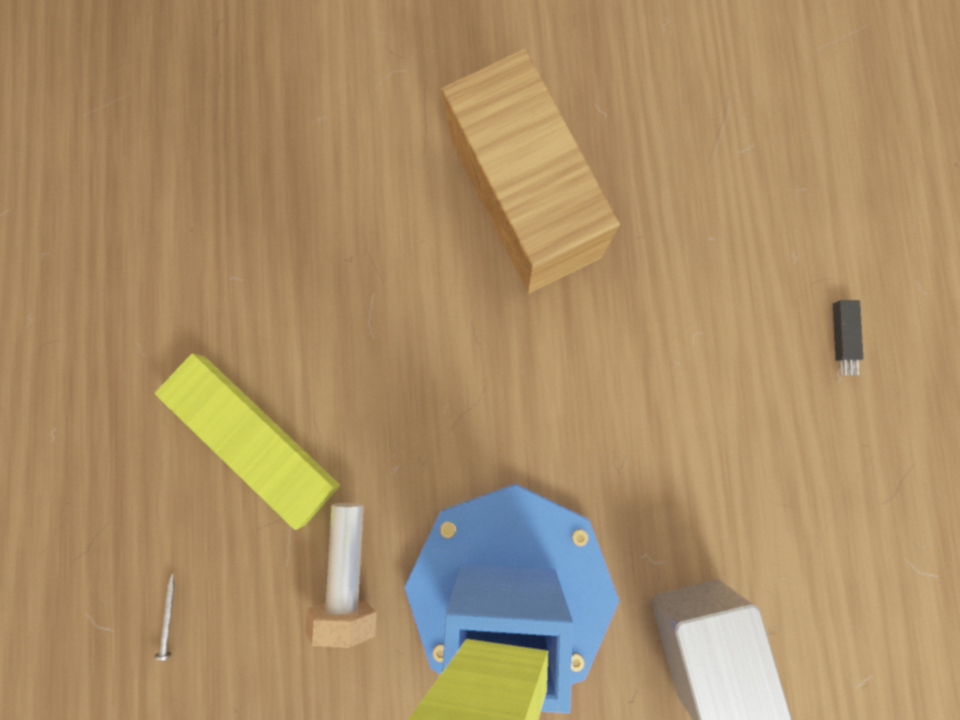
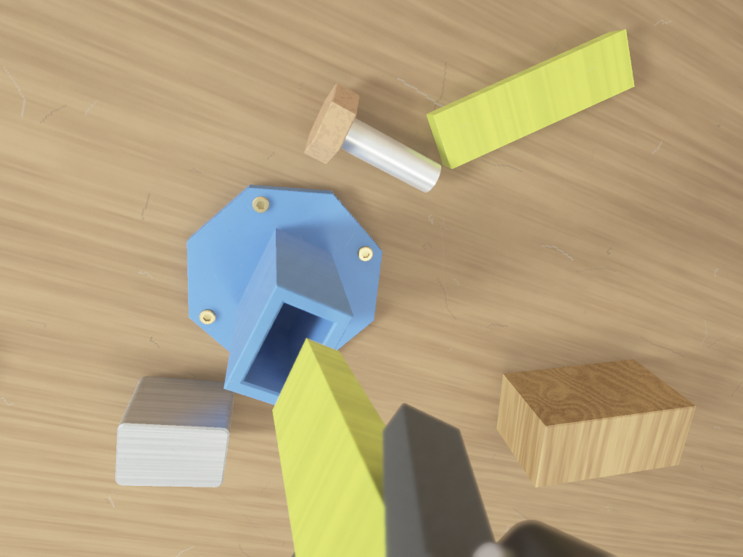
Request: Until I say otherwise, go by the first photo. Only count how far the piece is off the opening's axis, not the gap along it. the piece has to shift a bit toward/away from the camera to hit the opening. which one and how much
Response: away, 4.9 mm

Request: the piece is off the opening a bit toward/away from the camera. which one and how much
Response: toward, 4.9 mm

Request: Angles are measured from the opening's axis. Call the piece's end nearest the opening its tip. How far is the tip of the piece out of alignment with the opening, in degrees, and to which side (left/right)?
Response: 11 degrees, right
